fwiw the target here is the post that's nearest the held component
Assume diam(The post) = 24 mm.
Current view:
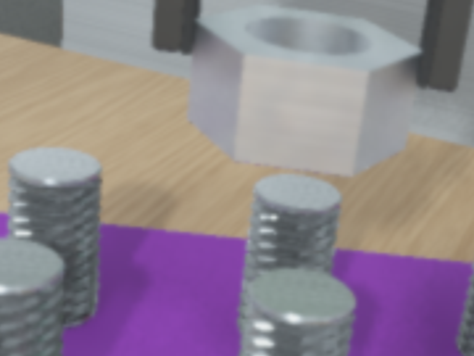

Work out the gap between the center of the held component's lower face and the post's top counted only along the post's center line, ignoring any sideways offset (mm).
33.1 mm
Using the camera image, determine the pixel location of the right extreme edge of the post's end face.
(352, 299)
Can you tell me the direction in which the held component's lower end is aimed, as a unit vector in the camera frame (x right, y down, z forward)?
[-0.14, 0.88, 0.46]
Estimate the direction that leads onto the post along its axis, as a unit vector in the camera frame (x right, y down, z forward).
[-0.14, 0.88, 0.46]
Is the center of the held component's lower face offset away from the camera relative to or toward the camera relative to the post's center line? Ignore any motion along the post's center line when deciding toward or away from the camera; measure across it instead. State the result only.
Away
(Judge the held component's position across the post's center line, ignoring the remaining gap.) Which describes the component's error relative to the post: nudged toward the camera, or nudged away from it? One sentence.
It's nudged away from the camera.
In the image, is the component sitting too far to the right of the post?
No
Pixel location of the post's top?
(302, 292)
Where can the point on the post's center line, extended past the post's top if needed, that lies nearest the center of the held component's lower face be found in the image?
(323, 145)
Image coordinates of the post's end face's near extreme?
(299, 316)
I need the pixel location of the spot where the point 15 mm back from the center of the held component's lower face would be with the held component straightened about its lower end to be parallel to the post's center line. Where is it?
(306, 62)
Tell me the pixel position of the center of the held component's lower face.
(296, 135)
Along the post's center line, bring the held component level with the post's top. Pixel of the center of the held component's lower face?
(277, 280)
